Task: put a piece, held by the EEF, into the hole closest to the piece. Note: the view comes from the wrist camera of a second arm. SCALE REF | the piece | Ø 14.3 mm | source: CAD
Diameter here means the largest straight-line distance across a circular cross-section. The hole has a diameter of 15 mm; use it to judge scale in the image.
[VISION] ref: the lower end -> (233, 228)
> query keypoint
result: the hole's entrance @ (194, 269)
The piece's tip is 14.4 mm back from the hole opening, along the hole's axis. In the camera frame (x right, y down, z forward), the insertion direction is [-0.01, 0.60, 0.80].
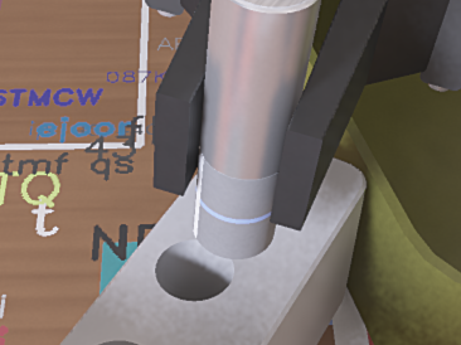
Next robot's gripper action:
Tilt the piece's tail end 4° left, pivoting on its lower end. Move the piece 7.1 mm left and 2.5 mm farther from the camera. Then slide it straight in.
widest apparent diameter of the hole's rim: 79 px
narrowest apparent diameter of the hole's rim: 61 px
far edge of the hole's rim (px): (195, 239)
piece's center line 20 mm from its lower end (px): (245, 145)
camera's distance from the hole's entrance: 16.7 cm
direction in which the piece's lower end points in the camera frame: [-0.08, 0.58, 0.81]
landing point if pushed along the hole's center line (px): (232, 280)
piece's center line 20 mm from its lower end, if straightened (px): (236, 143)
